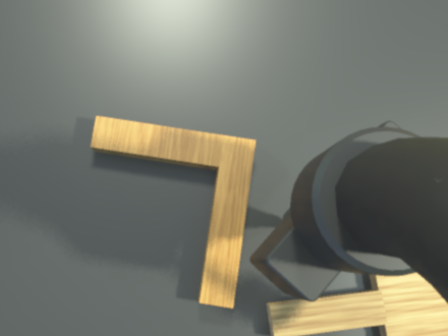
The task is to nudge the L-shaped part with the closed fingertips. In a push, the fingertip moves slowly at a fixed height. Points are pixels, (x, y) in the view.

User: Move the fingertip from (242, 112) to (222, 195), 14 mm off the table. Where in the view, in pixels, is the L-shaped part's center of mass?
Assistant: (196, 186)

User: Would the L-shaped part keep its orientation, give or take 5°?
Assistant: No.
